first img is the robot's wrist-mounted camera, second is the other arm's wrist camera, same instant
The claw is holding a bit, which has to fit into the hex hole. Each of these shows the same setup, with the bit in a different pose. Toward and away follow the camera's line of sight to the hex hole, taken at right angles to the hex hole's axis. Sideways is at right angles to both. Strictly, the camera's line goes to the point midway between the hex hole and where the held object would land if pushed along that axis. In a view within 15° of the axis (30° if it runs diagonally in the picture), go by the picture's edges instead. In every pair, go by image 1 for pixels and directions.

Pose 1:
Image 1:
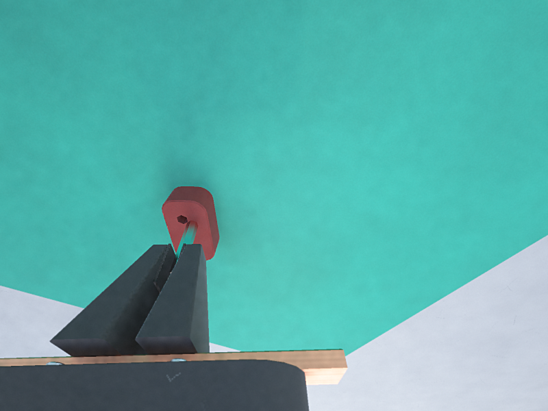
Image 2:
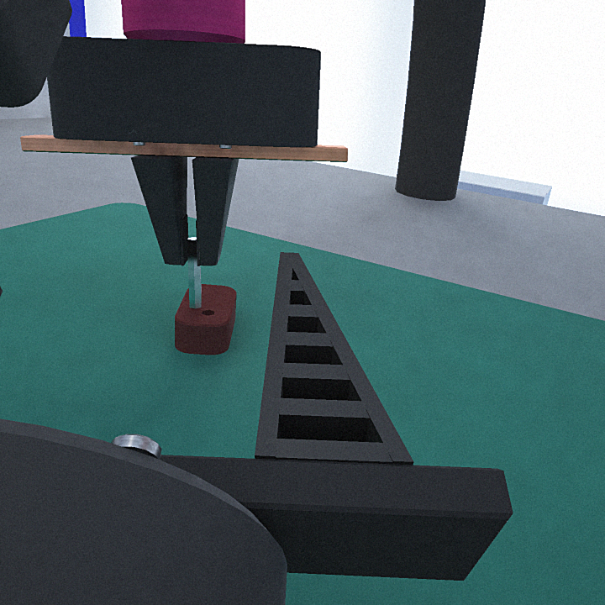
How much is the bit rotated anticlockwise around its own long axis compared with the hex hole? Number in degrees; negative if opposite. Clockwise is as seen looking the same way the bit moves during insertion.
+7

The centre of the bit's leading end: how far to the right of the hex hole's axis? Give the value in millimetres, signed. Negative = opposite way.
+6

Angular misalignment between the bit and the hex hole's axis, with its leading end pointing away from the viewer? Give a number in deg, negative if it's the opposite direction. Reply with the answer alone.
-3

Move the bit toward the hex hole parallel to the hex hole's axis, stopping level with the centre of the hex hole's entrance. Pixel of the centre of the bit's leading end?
(193, 222)

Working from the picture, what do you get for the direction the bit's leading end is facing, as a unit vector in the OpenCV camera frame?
[-0.03, -0.64, 0.76]

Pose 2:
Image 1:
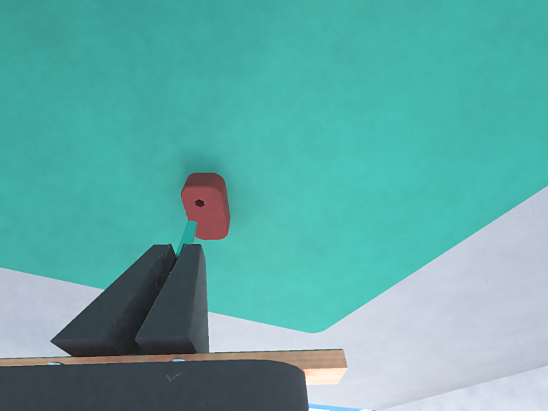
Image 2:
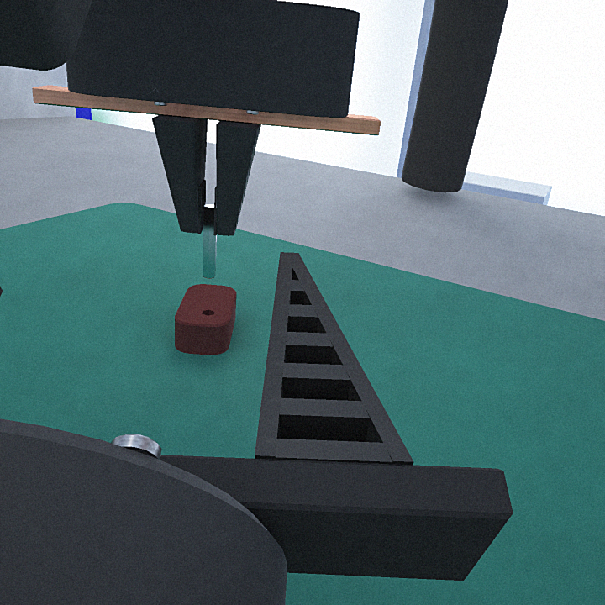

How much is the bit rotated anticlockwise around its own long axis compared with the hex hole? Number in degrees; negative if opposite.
0

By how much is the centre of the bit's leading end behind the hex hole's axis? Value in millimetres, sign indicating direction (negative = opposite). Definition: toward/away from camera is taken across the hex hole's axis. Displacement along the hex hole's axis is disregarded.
0

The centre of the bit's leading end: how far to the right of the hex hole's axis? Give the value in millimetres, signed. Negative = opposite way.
0

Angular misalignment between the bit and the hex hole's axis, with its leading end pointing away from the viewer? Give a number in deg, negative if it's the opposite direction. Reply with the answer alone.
0

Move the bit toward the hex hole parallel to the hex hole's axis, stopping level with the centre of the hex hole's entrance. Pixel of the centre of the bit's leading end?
(199, 203)

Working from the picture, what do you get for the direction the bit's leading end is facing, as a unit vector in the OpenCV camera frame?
[-0.03, -0.64, 0.76]

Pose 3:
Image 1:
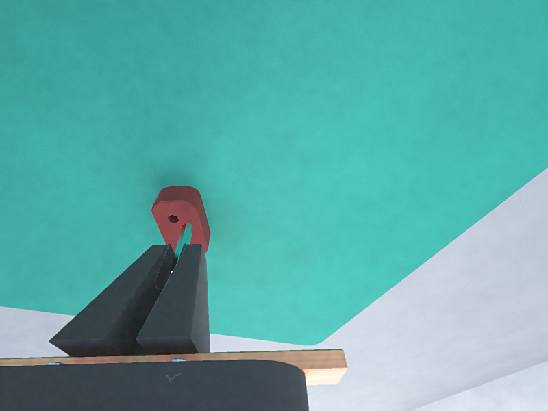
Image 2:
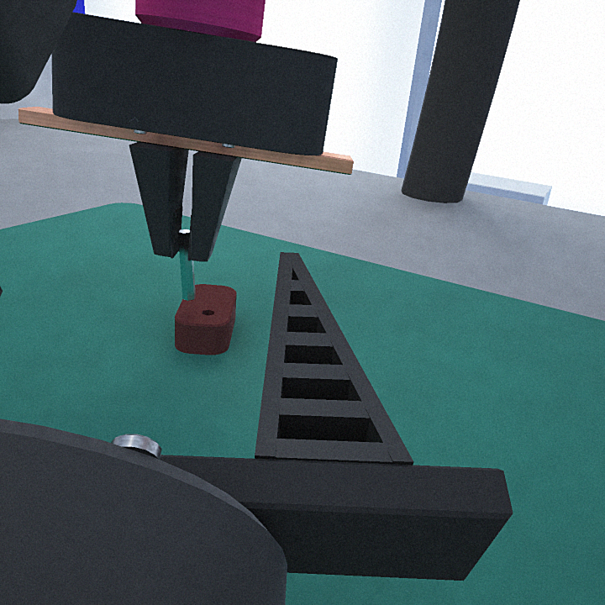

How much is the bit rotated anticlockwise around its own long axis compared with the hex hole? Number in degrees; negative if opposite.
-2

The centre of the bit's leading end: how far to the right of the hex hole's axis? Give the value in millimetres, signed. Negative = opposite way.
+9

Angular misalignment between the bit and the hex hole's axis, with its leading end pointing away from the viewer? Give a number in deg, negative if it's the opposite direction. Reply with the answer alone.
+3

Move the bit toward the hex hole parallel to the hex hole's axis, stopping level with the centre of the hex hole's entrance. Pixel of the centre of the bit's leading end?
(189, 219)

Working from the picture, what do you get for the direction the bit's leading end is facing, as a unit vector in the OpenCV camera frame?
[-0.14, -0.58, 0.80]

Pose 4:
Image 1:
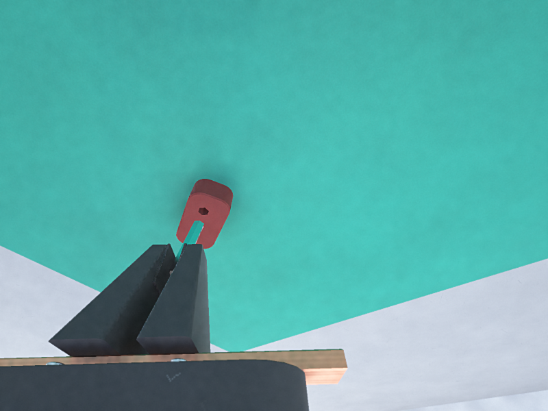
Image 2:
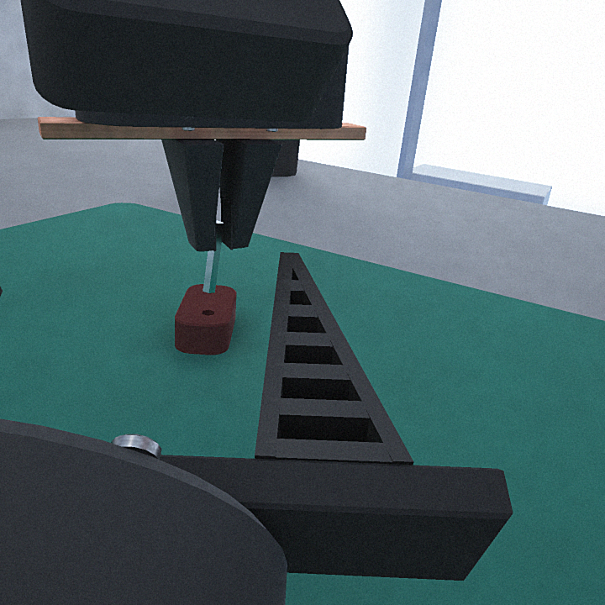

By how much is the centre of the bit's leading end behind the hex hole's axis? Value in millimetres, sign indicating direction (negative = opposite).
0

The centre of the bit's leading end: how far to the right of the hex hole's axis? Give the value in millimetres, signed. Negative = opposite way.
0

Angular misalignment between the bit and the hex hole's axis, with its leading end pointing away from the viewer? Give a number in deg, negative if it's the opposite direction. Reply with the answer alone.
-4

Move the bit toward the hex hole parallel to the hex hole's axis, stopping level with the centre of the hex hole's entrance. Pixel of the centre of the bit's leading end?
(203, 211)

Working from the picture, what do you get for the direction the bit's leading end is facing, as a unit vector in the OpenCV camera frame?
[0.11, -0.65, 0.75]

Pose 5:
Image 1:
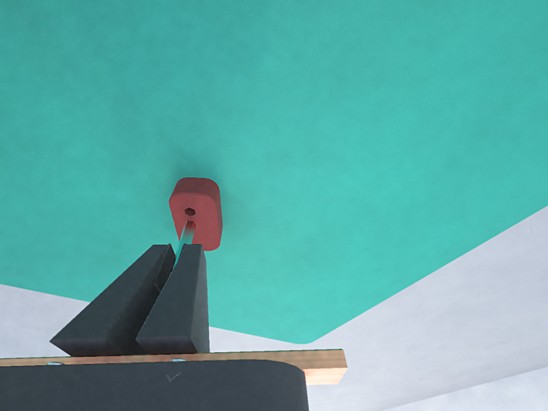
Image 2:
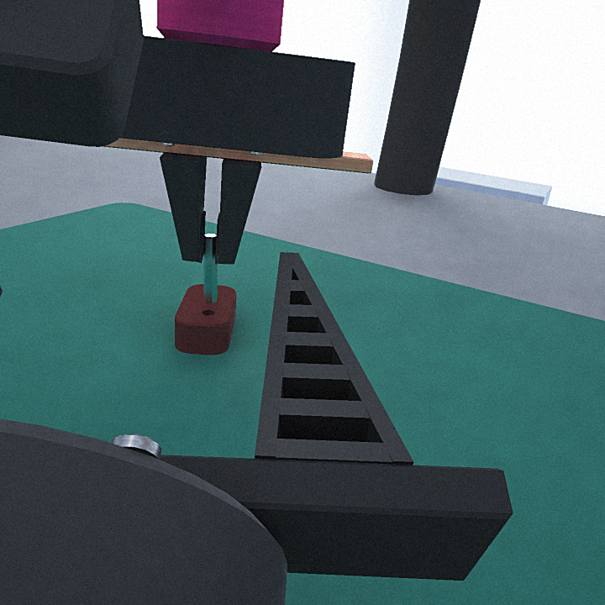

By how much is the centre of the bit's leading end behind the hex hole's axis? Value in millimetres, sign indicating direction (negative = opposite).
+6

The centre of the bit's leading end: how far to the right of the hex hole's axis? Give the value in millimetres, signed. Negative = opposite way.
+2

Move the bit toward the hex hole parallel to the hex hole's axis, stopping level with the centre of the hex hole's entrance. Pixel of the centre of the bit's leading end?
(191, 220)

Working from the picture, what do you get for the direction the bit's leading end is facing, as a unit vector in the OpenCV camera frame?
[-0.07, -0.64, 0.76]

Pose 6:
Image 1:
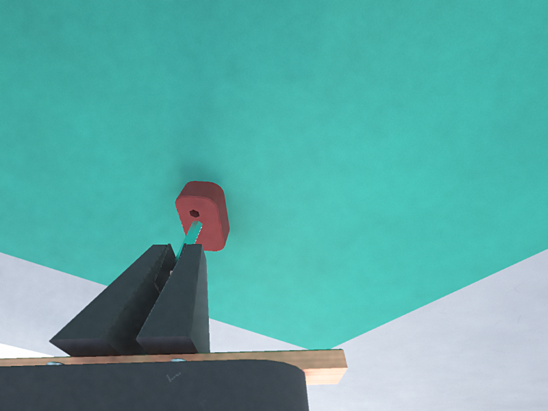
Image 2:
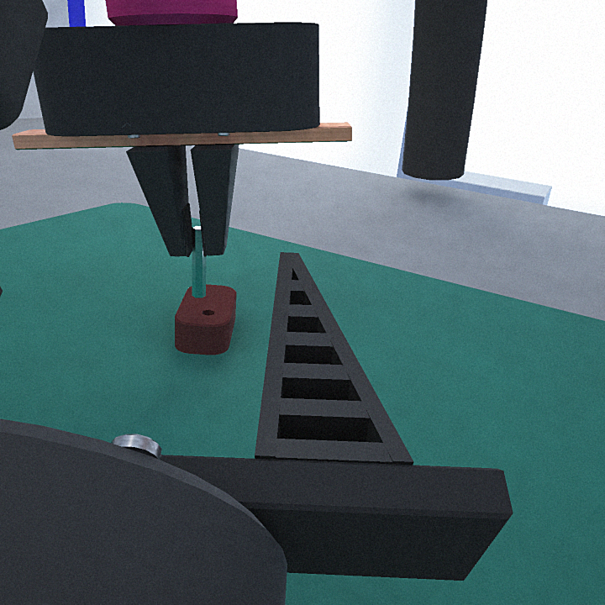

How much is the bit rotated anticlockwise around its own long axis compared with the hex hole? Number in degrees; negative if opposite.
-22

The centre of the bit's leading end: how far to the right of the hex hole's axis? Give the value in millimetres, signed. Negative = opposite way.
+4

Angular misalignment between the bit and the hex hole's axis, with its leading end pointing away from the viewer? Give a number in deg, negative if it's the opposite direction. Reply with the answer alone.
0

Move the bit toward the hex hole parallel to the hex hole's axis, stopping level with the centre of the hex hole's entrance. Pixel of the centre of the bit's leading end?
(202, 214)

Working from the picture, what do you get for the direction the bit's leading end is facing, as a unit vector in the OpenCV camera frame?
[0.07, -0.64, 0.76]
